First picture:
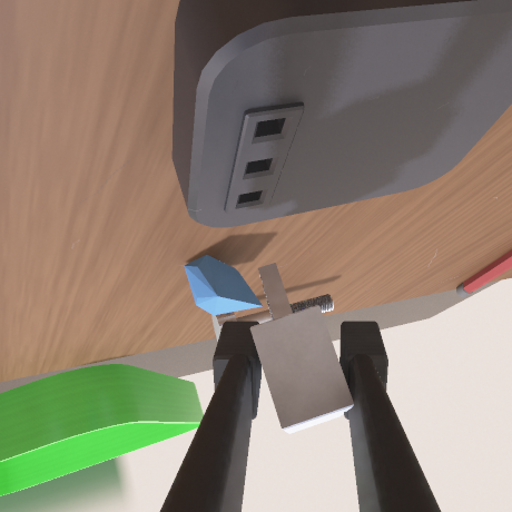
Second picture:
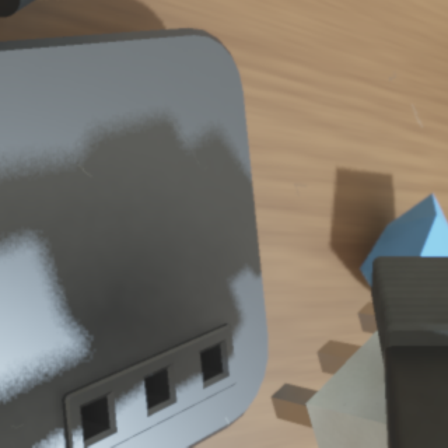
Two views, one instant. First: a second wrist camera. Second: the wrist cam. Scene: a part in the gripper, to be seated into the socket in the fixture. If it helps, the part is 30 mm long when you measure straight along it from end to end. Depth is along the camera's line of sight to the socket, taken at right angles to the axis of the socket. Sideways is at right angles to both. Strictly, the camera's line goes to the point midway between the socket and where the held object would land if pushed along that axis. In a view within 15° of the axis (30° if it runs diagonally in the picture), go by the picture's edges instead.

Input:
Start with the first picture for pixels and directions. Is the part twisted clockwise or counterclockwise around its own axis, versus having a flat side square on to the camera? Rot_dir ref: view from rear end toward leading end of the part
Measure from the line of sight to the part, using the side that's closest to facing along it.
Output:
Clockwise

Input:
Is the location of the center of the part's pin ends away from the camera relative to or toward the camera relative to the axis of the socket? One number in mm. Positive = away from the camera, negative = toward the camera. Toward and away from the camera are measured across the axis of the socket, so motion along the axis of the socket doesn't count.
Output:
21

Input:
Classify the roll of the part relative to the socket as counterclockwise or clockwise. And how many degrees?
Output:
Counterclockwise, 14°

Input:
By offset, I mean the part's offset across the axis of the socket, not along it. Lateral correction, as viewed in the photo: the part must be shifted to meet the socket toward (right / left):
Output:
Right

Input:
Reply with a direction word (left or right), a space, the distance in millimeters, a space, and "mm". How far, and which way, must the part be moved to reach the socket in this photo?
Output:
right 5 mm
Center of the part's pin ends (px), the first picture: [270, 284]
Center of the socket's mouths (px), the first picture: [260, 168]
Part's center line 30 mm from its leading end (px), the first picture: [315, 420]
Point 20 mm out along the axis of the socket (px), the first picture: [293, 265]
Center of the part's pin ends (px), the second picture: [325, 355]
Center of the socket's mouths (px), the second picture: [160, 389]
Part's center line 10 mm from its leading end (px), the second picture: [377, 366]
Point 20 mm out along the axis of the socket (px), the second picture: [255, 416]
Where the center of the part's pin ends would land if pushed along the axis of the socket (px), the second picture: [252, 340]
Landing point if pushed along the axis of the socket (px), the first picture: [248, 218]
